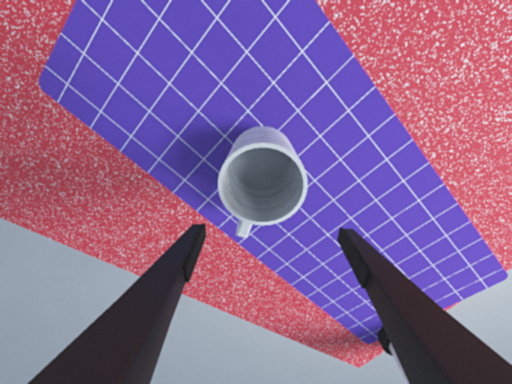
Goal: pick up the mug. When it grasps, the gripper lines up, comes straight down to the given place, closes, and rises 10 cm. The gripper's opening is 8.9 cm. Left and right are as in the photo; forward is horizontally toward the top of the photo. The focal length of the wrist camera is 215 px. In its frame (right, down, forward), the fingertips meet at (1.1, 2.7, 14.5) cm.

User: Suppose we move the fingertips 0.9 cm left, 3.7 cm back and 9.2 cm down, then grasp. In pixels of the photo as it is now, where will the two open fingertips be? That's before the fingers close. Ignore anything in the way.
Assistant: (220, 209) and (298, 211)

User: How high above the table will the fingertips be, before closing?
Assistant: 4.4 cm

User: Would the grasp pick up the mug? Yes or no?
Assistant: Yes

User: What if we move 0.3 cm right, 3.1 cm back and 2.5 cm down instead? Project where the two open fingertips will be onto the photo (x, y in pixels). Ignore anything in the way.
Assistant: (219, 242) and (325, 246)

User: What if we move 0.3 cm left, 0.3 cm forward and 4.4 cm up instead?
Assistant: (177, 277) and (361, 283)
